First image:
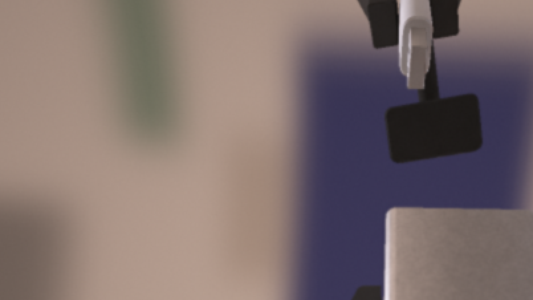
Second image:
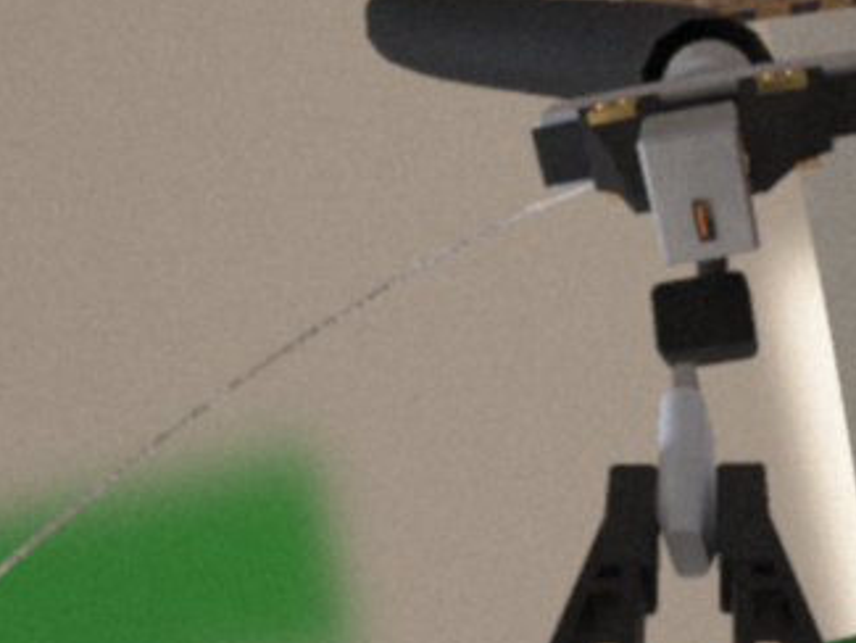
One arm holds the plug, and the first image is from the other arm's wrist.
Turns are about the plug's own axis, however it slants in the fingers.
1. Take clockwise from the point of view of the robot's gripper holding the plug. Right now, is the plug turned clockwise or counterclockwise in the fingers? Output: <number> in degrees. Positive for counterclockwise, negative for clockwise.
10.9

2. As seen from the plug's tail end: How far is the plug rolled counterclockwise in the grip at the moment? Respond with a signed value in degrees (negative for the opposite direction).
10.9

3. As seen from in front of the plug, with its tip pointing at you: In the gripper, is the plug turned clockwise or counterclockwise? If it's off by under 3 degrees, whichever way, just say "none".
clockwise
